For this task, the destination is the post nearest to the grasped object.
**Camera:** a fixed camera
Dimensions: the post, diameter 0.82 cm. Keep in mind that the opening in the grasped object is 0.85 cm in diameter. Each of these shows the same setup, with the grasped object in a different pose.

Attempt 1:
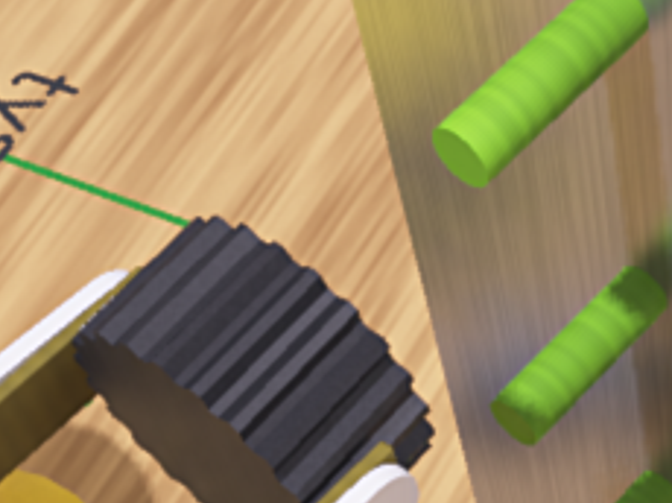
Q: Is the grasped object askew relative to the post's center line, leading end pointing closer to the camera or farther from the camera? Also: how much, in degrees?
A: 0 deg

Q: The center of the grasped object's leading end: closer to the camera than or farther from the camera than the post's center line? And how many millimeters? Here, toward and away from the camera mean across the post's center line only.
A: Farther, 5 mm

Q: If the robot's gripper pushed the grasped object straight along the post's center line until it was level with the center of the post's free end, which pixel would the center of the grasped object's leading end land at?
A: (466, 190)

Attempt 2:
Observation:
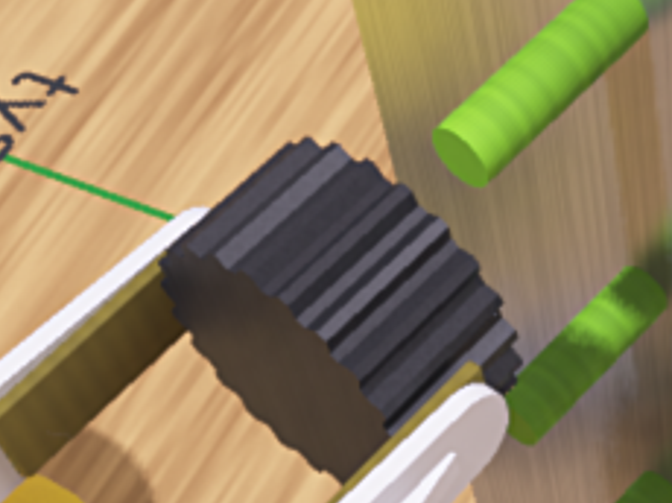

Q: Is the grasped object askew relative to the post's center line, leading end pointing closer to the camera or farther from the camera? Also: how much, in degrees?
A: Farther, 1 deg

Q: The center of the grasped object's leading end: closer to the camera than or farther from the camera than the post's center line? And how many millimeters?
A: Closer, 2 mm

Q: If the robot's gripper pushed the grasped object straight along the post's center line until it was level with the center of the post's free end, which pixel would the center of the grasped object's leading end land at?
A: (492, 180)

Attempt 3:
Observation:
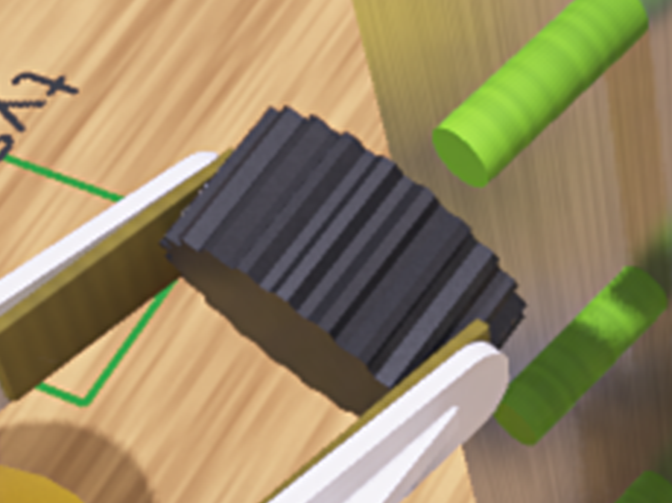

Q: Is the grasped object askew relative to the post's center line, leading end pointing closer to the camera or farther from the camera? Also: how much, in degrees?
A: Closer, 8 deg

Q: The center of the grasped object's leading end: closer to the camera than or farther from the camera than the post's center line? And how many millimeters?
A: Closer, 1 mm

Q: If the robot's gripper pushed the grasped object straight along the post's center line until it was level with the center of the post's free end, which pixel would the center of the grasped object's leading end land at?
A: (463, 153)
